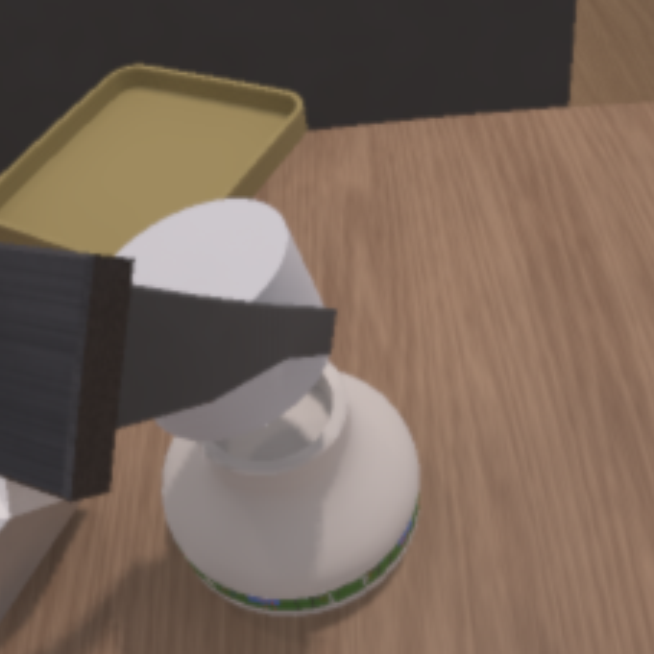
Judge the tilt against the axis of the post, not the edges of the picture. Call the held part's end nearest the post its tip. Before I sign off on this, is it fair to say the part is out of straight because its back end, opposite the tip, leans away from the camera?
Yes
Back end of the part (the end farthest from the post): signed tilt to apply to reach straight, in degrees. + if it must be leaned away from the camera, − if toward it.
-10°
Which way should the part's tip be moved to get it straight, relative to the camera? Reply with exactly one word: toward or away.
away
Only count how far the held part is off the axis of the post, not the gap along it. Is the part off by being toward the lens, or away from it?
Toward the lens, 4 mm.
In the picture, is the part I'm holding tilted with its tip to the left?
No
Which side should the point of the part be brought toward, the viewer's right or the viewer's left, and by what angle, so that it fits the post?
The viewer's left, 10°
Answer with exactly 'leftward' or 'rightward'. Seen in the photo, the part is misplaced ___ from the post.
leftward
